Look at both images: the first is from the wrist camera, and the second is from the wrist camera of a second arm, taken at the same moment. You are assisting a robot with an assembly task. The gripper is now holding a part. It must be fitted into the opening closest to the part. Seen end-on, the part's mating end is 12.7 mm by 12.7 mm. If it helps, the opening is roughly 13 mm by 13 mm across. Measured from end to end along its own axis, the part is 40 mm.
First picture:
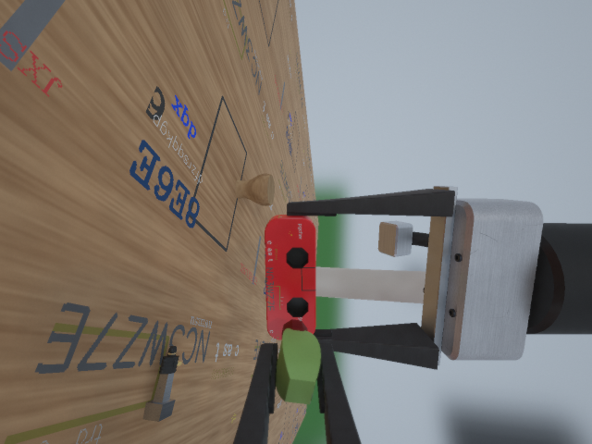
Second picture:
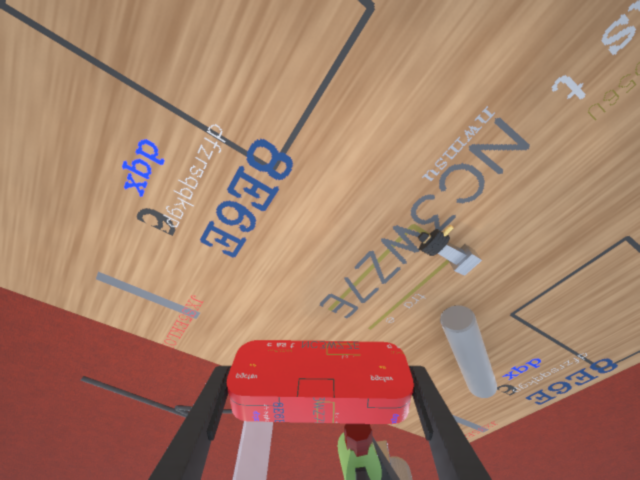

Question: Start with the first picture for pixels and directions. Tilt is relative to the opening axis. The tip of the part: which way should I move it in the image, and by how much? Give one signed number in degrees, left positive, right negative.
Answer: -3°

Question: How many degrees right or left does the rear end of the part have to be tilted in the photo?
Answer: 3° left.

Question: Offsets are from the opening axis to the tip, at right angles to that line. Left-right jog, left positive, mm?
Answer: -1.9 mm

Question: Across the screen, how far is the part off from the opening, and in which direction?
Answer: 1.9 mm to the left

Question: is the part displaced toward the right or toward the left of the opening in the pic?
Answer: toward the left

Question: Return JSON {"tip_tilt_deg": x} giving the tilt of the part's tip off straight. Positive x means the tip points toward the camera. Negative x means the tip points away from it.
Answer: {"tip_tilt_deg": 4}

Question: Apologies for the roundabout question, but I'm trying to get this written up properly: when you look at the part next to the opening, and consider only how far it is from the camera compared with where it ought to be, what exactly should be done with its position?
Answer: Move it closer to the camera
